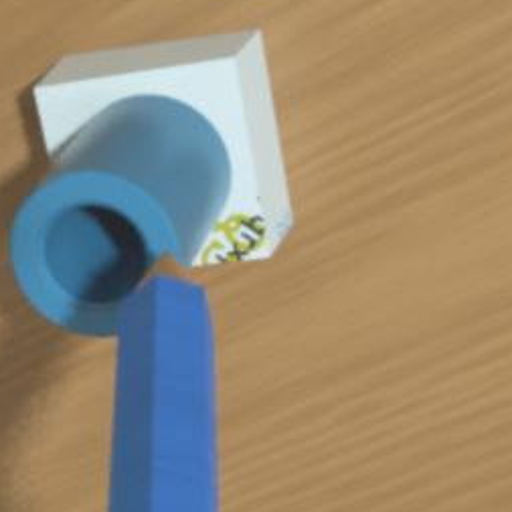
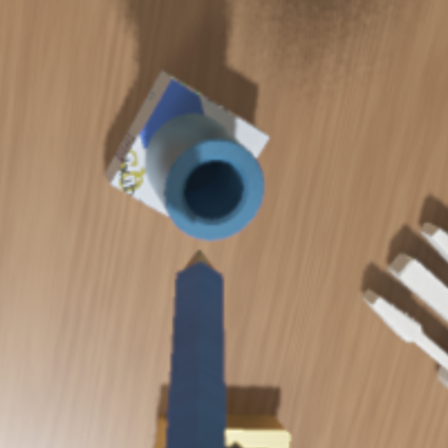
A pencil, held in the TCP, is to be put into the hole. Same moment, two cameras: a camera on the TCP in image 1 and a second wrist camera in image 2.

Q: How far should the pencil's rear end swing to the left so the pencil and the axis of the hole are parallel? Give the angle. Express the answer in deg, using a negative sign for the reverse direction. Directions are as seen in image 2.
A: -11
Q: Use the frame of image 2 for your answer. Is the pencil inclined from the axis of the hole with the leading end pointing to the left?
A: No
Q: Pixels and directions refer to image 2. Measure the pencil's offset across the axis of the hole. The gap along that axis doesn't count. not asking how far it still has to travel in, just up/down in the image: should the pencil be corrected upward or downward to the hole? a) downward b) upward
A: b
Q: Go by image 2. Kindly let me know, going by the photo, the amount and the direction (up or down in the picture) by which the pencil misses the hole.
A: Down, 10.0 mm
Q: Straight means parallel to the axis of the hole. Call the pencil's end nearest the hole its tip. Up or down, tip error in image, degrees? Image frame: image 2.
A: Up 8°
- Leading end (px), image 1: [167, 255]
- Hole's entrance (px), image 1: [92, 257]
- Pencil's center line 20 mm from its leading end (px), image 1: [166, 344]
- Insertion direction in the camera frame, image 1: [0.34, -0.51, 0.79]
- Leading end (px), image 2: [199, 252]
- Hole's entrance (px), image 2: [214, 191]
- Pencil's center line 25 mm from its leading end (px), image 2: [198, 314]
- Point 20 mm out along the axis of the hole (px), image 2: [237, 218]
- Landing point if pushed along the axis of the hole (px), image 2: [193, 242]
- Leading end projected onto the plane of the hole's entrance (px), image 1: [181, 232]
